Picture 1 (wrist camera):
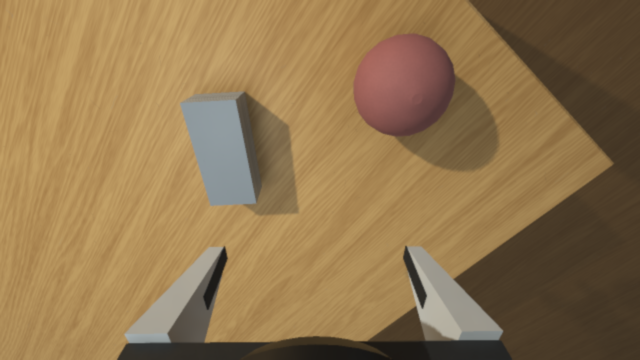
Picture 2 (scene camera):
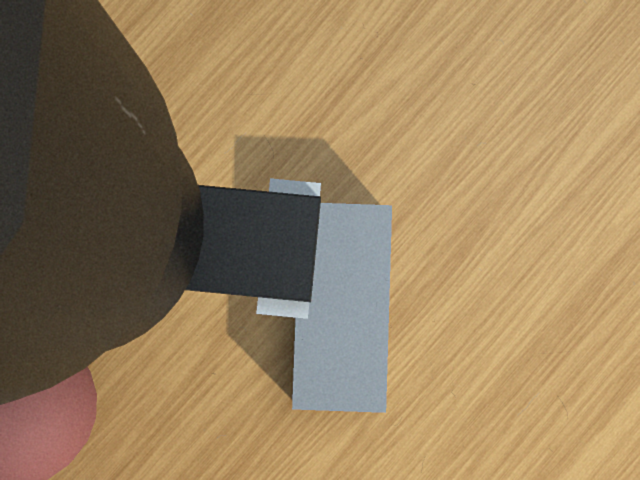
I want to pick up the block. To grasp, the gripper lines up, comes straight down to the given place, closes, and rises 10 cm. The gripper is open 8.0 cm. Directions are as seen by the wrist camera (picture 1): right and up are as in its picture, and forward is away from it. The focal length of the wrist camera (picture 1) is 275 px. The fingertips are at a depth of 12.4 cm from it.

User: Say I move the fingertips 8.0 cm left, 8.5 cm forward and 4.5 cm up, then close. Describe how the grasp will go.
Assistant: It's held firmly, and lifts cleanly.
